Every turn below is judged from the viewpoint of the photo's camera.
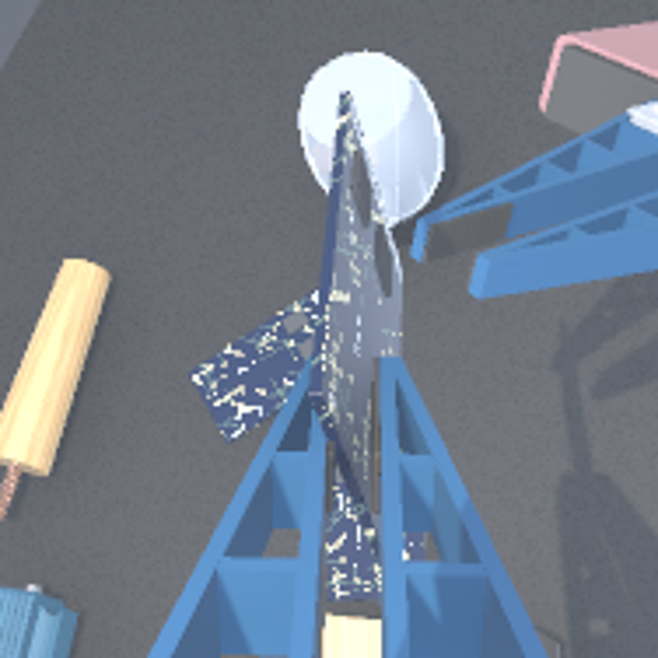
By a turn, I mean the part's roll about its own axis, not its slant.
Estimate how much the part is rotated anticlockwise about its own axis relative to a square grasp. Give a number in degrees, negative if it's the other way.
15
